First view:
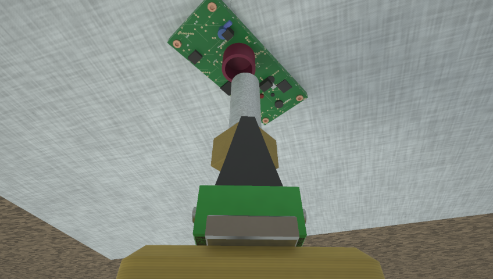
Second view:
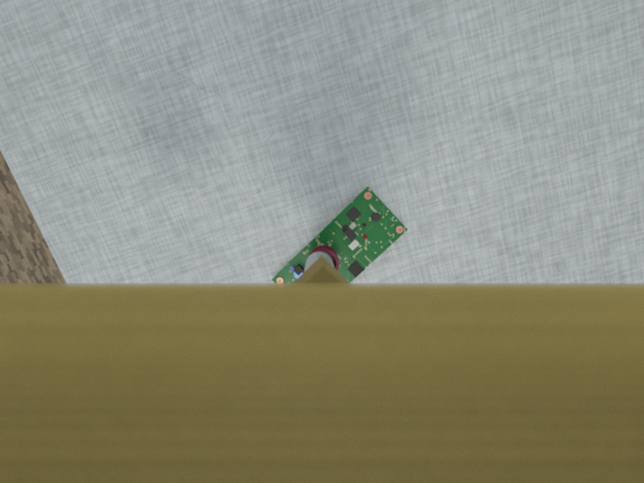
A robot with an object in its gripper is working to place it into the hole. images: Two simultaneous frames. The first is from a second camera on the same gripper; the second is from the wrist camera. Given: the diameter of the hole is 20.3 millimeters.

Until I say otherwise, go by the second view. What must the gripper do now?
Swing the object's back end 2 degrees to the left, pivoting on its tip. Shift the object 3 mm to the right and 5 mm toward the bottom of the picture. Then guide it straight in.
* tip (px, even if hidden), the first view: (245, 83)
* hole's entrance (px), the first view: (238, 69)
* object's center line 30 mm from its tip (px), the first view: (245, 113)
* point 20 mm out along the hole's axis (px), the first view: (238, 85)
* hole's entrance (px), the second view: (323, 264)
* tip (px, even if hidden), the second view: (319, 264)
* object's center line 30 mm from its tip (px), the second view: (320, 277)
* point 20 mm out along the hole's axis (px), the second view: (323, 270)
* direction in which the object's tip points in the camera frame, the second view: [-0.03, -0.14, 0.99]
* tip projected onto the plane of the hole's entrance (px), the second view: (319, 257)
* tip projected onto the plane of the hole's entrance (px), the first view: (245, 66)
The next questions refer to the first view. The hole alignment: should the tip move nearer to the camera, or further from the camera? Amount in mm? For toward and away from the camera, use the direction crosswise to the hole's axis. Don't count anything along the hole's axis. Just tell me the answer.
further, 3 mm
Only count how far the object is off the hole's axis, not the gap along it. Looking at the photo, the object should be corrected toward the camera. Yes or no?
No
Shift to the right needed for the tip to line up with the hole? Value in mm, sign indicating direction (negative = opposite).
-5
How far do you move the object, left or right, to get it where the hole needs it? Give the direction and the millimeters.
5 mm left
